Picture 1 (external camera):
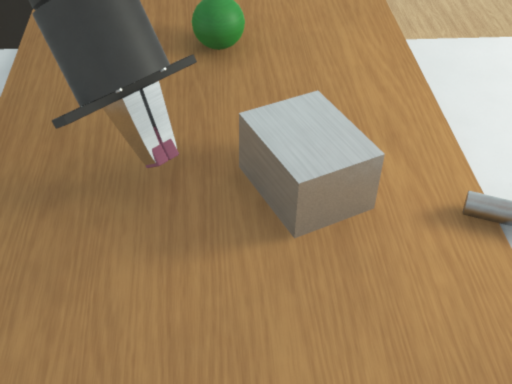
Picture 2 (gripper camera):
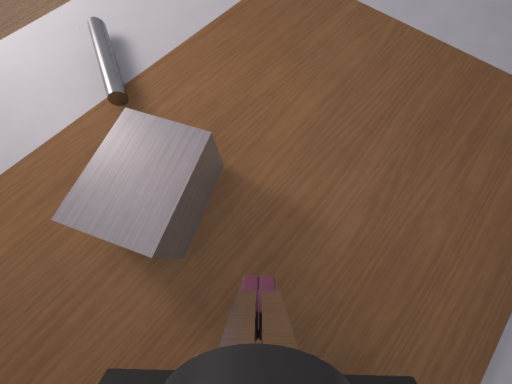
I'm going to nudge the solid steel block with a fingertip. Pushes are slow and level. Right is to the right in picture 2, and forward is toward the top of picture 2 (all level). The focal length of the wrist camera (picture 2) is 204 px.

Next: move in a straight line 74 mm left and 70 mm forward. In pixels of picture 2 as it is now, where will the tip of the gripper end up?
(151, 177)

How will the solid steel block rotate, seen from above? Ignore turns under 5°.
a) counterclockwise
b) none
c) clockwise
b

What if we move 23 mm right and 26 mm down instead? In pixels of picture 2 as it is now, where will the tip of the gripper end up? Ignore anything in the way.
(292, 283)

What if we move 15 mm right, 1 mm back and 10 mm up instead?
(286, 292)
